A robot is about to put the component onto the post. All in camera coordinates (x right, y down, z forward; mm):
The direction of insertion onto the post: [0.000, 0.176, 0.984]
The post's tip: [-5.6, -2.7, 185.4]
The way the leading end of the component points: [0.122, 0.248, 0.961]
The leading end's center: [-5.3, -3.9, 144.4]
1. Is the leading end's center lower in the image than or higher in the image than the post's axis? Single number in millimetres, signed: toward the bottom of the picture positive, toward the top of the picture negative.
6.0
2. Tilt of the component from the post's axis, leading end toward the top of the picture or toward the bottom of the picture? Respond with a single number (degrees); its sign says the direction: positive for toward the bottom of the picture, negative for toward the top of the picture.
4
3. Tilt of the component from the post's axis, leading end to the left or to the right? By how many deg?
Right, 7°
